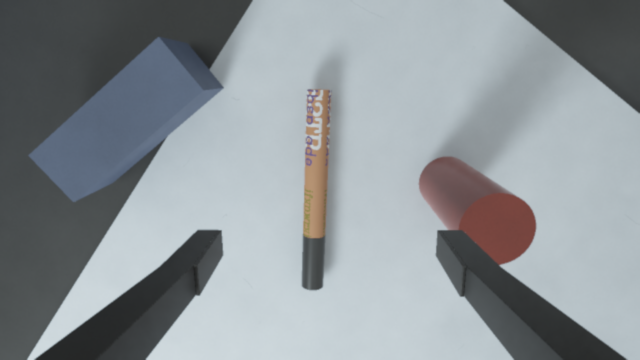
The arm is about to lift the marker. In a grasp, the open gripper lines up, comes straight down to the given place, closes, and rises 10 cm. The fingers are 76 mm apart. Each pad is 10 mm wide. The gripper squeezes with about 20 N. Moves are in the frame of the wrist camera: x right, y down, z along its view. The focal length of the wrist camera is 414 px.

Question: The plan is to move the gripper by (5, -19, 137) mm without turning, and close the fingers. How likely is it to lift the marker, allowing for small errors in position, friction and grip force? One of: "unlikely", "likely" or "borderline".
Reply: borderline

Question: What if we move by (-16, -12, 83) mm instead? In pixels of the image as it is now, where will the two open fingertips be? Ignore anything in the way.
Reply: (228, 198) and (365, 198)

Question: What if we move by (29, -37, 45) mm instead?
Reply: (307, 148) and (471, 147)
